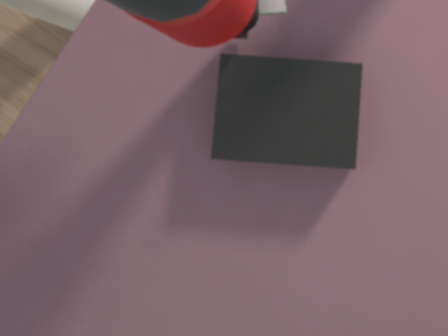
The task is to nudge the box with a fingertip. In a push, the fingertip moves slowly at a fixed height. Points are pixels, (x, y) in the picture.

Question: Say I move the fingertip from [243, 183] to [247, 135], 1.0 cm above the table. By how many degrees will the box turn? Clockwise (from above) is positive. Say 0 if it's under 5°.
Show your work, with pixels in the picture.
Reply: In the picture, it goes mostly up.
The center of mass is at [288, 111].
The push's line passes left of the center of mass.
Pushing up, left of the center of mass, turns it clockwise.
Answer: 15
